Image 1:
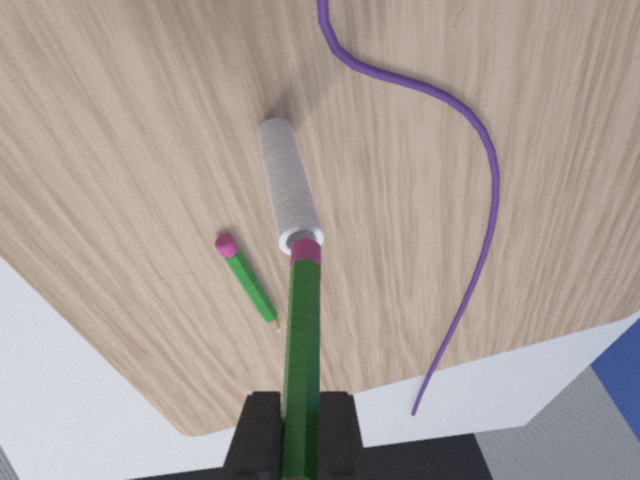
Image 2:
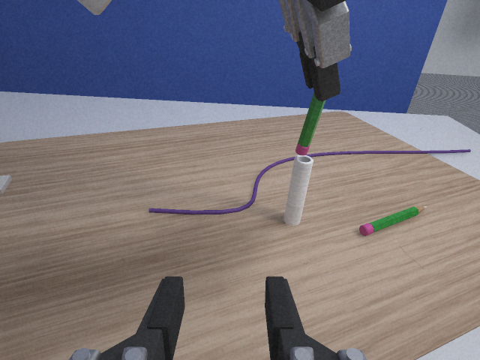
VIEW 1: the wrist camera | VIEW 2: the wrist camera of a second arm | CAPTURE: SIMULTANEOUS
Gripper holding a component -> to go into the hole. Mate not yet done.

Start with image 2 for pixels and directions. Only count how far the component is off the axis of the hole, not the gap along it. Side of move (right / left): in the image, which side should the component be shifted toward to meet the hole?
Right
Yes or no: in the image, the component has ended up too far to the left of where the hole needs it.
Yes
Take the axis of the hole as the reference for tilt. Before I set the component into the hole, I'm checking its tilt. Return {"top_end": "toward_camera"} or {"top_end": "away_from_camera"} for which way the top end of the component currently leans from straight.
{"top_end": "toward_camera"}
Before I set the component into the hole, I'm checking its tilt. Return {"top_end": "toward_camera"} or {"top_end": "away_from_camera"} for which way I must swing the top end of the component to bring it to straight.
{"top_end": "away_from_camera"}
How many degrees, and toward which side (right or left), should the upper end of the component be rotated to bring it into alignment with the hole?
6° to the left
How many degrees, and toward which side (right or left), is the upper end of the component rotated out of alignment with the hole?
6° to the right
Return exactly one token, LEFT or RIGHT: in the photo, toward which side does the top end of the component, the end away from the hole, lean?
RIGHT
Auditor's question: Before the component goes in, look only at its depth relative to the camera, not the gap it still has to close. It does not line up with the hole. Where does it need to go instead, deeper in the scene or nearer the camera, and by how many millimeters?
Deeper in the scene, 1.2 mm
